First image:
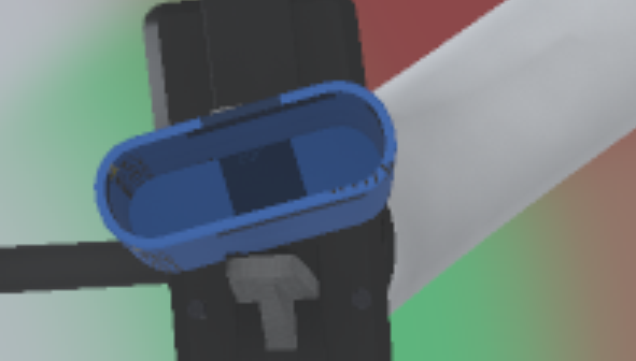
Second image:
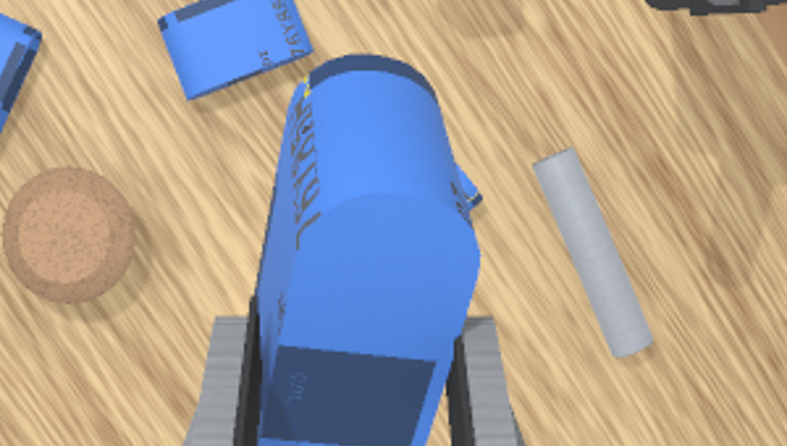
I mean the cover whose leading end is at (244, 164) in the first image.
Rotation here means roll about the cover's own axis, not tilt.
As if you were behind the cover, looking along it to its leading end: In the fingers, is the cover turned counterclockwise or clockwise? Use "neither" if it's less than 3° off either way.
Clockwise

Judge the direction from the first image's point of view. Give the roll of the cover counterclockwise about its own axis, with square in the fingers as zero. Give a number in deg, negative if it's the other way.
11
